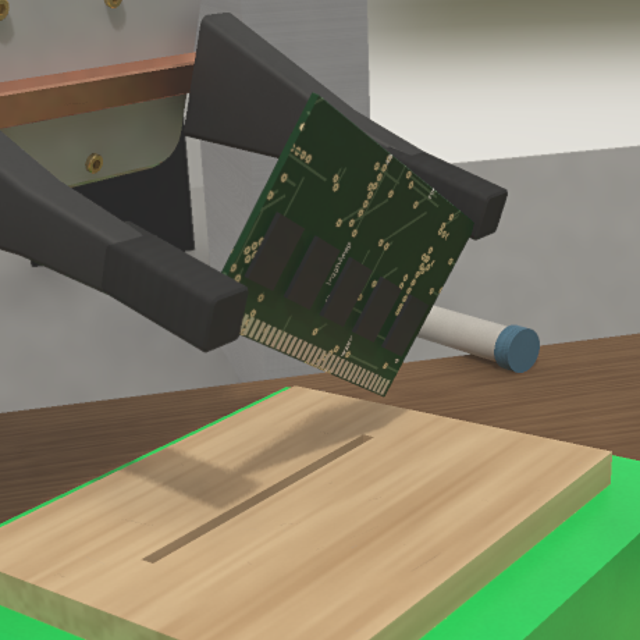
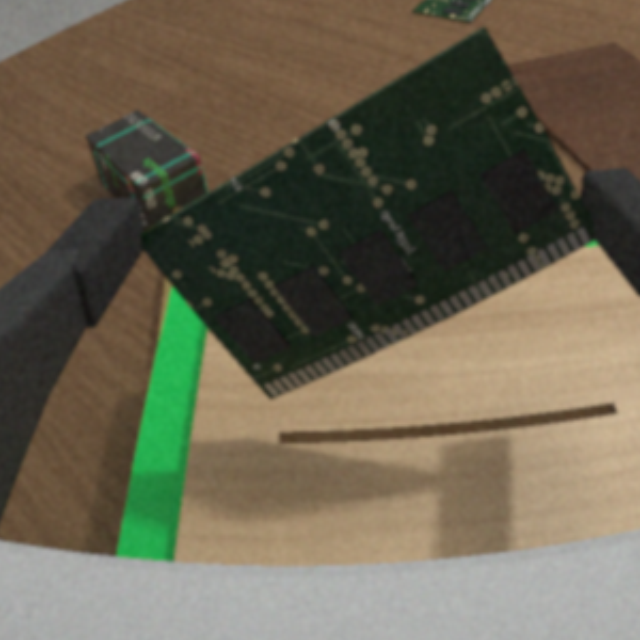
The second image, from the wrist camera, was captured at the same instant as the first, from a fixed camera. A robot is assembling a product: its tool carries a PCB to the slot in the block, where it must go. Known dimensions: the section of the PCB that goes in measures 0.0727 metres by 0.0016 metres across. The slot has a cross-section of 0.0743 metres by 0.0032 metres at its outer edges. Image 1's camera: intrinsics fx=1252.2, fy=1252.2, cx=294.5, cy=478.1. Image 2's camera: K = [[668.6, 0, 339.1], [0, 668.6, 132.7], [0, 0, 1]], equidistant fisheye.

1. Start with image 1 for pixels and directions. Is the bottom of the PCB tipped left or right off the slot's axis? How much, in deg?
Left, 31 degrees
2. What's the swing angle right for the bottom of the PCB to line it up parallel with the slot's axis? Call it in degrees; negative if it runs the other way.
31
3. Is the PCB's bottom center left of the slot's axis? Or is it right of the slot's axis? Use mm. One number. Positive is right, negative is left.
9
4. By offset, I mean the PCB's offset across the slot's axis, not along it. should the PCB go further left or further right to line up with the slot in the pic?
further left
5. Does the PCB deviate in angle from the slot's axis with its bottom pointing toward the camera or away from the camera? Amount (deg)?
Toward, 15 degrees
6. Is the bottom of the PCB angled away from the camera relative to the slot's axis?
No
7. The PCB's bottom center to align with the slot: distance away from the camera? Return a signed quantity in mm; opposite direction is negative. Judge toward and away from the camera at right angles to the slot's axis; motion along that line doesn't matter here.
-1
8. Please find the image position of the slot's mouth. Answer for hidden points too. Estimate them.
(268, 492)
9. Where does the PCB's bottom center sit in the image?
(302, 361)
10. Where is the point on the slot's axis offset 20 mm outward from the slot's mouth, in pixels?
(263, 403)
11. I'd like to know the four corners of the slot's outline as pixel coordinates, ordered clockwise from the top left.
(141, 559), (362, 434), (374, 437), (153, 563)
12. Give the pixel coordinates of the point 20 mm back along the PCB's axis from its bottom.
(348, 273)
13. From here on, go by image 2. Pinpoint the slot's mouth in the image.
(452, 428)
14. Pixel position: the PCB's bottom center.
(426, 327)
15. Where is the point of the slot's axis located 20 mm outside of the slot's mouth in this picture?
(458, 376)
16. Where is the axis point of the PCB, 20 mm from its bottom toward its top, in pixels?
(370, 248)
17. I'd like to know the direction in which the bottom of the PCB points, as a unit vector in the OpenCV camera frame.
[0.55, 0.80, 0.24]
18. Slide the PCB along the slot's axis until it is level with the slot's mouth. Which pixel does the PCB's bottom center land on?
(422, 407)
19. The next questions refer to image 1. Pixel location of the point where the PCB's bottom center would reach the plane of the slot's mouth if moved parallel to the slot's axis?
(309, 488)
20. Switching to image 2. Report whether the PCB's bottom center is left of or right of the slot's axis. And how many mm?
Left, 7 mm
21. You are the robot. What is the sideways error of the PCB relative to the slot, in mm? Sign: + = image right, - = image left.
-7 mm
